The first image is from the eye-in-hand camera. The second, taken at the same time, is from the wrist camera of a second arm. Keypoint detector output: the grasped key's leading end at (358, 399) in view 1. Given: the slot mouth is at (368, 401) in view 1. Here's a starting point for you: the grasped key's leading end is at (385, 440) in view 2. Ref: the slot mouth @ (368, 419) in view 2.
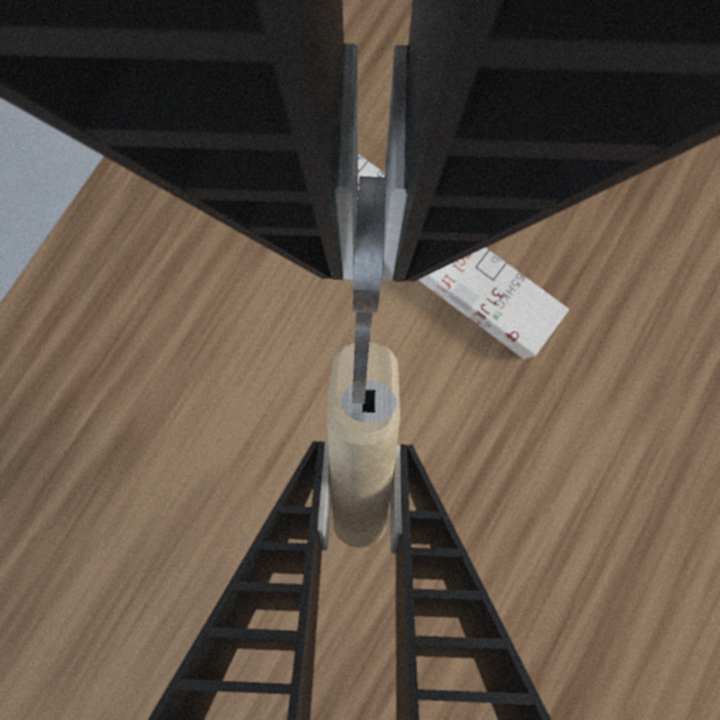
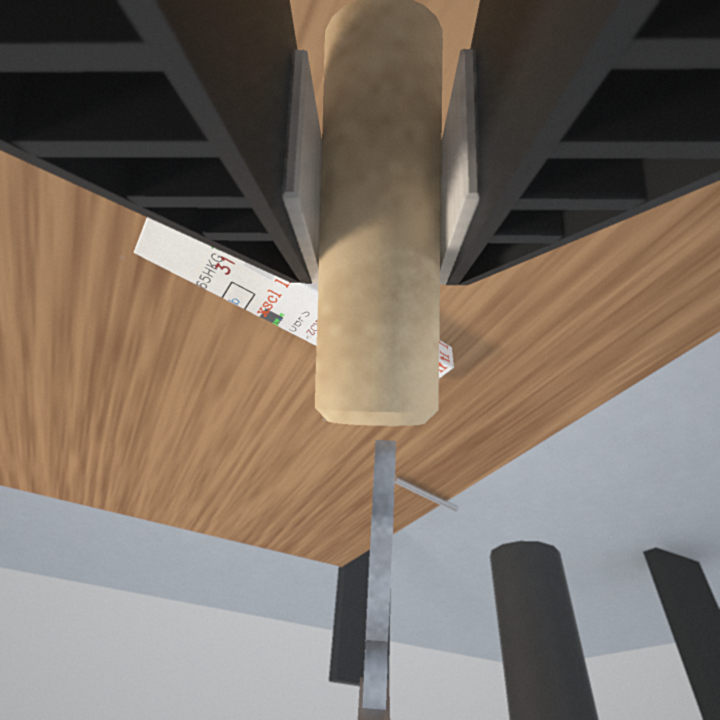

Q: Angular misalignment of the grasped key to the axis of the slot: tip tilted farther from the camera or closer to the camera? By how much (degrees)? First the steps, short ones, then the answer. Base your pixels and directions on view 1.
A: Tip at (358, 399)
30 mm back along its center line: (365, 296)
If it were straight, that would be at (360, 284)
The difference has a component of 10.5 px closer to the camera
At about 3.44 px/mm, that's 10.5 / 3.44 = 3.1 mm
Its rear end leans asin(3.1 / 30) = 6° that way, so its tip points farther from the camera
Answer: Farther, 6°
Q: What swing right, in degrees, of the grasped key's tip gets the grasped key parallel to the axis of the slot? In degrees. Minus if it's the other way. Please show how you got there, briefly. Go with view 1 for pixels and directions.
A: Tip at (358, 399)
30 mm back along its center line: (365, 296)
If it were straight, that would be at (360, 284)
The difference has a component of 5.1 px right
At about 5.9 px/mm, that's 5.1 / 5.9 = 0.9 mm
Its rear end leans asin(0.9 / 30) = 2° that way, so its tip points left
Answer: 2
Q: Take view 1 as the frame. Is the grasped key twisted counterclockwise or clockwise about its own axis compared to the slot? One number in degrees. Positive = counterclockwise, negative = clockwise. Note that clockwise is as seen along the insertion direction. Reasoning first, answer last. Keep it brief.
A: Across its tip, its midline runs from (351, 399) to (364, 400)
Matched to the slot, that would run from (351, 399) to (364, 400)
So it's rolled about 0°
Answer: 0
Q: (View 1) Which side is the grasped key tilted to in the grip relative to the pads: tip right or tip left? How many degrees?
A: Left, 2°
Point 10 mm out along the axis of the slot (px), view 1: (370, 369)
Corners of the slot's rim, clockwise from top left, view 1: (362, 389), (375, 389), (375, 413), (361, 412)
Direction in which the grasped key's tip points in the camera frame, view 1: [-0.04, 0.64, 0.76]
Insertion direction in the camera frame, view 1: [-0.02, 0.72, 0.69]
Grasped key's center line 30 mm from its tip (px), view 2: (374, 687)
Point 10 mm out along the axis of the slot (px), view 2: (366, 492)
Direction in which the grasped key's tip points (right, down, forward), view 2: [0.05, -0.99, 0.15]
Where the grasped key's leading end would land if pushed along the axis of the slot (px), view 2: (385, 421)
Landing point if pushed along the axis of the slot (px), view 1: (357, 407)
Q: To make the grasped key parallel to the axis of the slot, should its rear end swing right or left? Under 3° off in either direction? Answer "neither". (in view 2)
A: neither
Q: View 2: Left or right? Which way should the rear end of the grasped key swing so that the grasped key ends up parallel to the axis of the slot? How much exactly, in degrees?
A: Right, 2°
